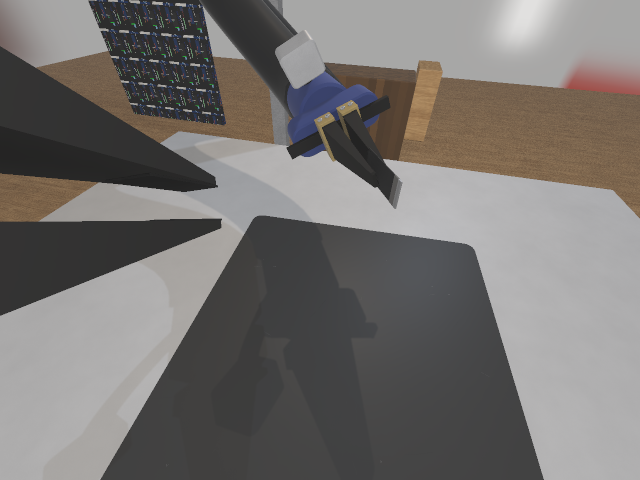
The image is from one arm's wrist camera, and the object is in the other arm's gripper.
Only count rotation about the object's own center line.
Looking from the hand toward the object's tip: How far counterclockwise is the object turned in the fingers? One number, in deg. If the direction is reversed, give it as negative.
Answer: 23
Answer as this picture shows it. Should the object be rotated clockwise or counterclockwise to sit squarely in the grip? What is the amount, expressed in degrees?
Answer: 23° counterclockwise
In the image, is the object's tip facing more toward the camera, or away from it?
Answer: Toward
